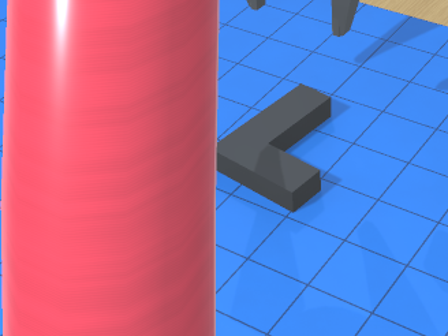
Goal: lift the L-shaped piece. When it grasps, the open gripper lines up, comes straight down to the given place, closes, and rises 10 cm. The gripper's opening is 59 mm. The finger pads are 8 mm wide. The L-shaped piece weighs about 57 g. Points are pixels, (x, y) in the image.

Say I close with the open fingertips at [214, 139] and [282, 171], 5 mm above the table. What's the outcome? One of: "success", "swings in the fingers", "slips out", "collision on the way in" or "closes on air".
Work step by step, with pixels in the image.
Way in: a finger hits the L-shaped piece at [277, 162].
Answer: collision on the way in
